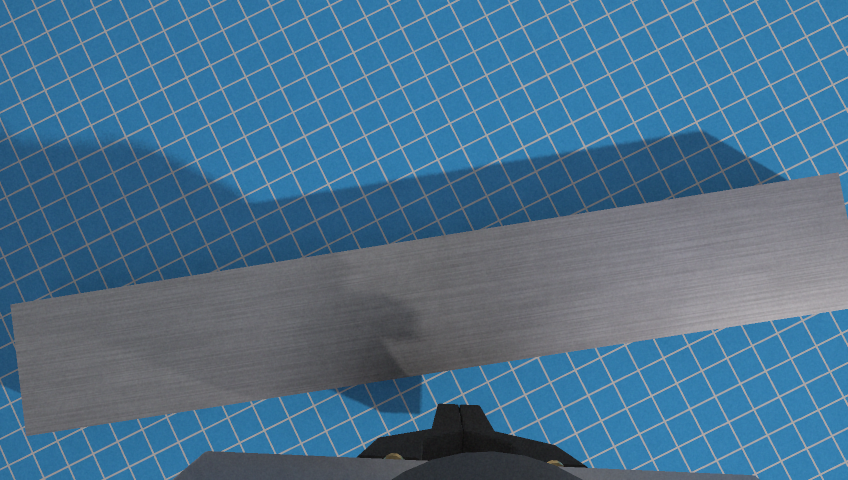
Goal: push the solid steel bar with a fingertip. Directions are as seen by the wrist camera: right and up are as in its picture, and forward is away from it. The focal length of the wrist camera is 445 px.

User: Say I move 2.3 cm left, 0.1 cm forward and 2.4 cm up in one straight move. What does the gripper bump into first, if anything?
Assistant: The solid steel bar
